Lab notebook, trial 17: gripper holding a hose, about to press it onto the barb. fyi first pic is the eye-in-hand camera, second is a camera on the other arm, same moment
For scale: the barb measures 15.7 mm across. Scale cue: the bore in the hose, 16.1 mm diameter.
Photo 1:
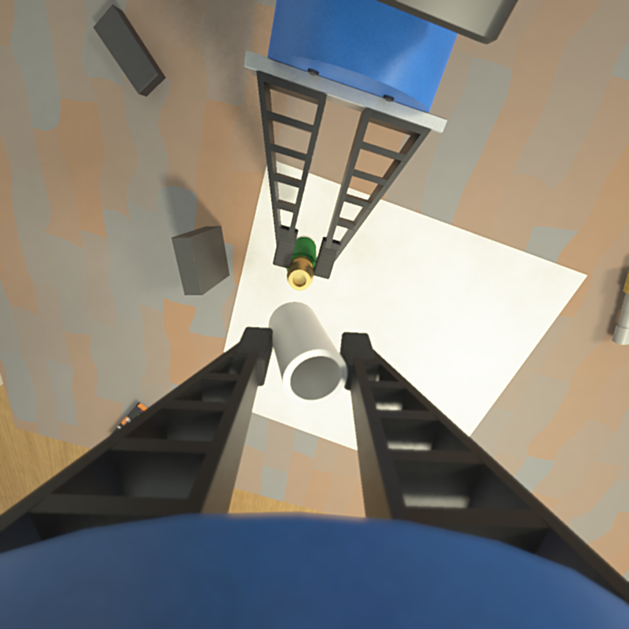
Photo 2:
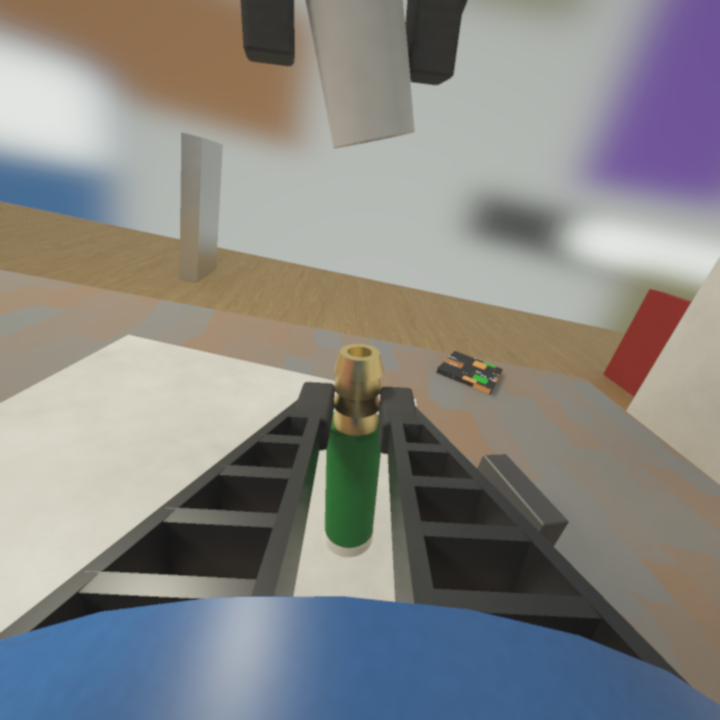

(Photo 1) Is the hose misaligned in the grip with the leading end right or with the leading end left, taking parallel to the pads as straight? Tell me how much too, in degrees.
14 deg left
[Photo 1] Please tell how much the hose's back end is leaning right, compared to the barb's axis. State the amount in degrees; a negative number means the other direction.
14
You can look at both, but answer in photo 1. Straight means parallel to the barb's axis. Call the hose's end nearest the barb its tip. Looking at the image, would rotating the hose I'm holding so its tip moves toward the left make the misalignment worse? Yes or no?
Yes
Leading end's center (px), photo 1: [292, 324]
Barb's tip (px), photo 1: [299, 280]
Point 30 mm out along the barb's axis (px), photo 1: [296, 300]
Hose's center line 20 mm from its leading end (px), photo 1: [303, 348]
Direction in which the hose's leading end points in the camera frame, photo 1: [-0.25, -0.41, 0.88]
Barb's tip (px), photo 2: [360, 351]
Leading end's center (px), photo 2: [373, 140]
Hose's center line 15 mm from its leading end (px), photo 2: [362, 62]
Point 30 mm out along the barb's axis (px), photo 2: [366, 251]
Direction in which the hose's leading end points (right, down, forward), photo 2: [0.17, 0.85, 0.49]
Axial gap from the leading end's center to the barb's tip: 56 mm
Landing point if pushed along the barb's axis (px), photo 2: [360, 351]
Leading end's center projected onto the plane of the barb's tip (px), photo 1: [299, 280]
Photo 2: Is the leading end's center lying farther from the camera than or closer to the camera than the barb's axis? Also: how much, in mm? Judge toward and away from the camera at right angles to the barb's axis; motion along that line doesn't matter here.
0 mm
